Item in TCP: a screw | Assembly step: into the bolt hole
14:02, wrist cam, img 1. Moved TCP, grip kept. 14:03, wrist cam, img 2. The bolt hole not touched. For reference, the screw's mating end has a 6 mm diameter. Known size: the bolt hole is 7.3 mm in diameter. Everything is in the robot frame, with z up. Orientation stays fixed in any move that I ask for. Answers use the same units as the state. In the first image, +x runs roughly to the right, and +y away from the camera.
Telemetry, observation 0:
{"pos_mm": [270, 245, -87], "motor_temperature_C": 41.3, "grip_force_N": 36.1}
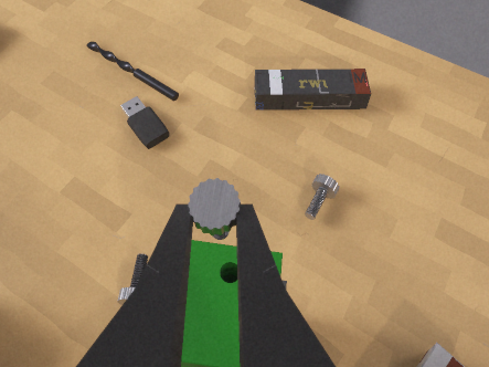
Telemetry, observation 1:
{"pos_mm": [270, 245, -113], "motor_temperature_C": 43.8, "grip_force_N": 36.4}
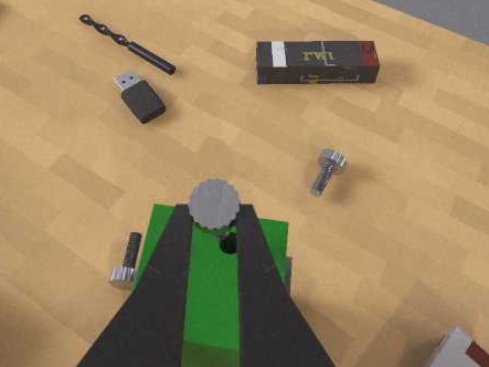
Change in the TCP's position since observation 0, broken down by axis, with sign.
[0, 0, -26]
